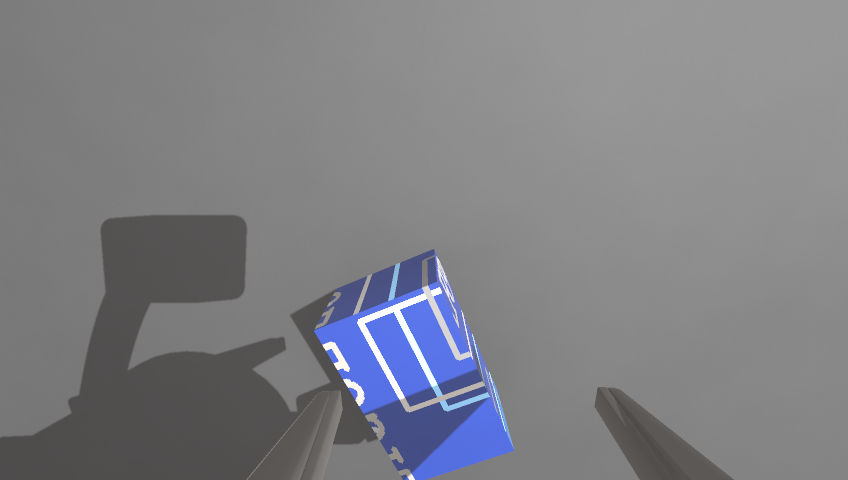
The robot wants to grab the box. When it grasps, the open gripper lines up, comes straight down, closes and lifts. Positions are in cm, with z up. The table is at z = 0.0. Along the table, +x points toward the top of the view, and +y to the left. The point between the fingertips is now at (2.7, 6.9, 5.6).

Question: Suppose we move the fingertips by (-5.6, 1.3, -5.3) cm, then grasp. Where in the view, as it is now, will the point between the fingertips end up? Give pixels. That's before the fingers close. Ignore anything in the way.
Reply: (418, 415)

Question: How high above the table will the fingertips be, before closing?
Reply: 0.2 cm

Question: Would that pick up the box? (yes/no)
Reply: no
